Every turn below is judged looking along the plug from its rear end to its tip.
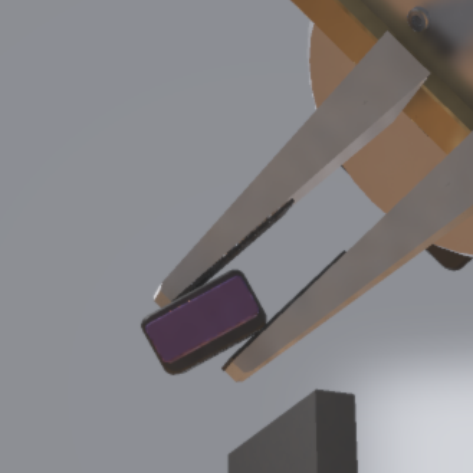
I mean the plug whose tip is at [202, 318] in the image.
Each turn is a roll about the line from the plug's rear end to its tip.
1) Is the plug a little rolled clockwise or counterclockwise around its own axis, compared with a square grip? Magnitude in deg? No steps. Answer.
Counterclockwise, 17°
